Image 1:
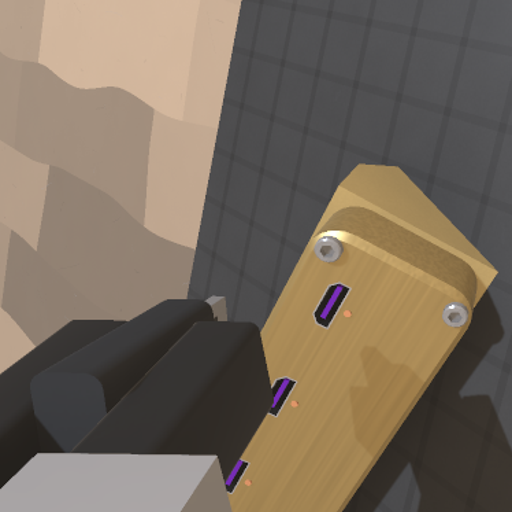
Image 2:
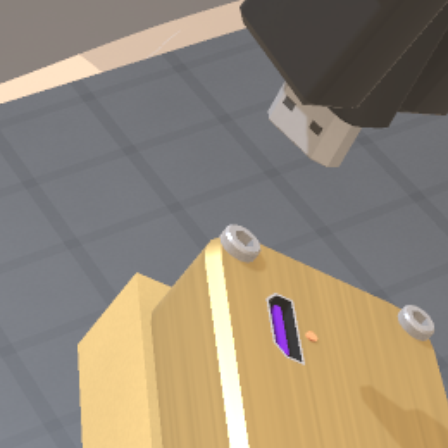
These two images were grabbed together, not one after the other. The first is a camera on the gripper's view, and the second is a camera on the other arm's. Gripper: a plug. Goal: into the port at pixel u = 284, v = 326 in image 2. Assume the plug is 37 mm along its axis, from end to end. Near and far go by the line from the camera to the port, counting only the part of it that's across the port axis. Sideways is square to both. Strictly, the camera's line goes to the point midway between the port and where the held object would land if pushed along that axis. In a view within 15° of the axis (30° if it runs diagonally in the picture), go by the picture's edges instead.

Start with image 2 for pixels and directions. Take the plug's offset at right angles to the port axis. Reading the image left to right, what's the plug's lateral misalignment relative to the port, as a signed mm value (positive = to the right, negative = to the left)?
-16.9 mm
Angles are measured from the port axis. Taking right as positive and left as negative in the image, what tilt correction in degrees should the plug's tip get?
-9.2°
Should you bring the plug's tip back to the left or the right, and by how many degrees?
The left, 9.2°
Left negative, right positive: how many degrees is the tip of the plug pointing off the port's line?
9.2°
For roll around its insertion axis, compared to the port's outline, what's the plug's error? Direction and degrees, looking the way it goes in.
Counterclockwise 31.5°
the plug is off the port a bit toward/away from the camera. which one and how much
toward, 4.6 mm
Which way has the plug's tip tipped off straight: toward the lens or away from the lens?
Toward the lens, by 4.4°.
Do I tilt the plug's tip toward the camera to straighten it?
No.
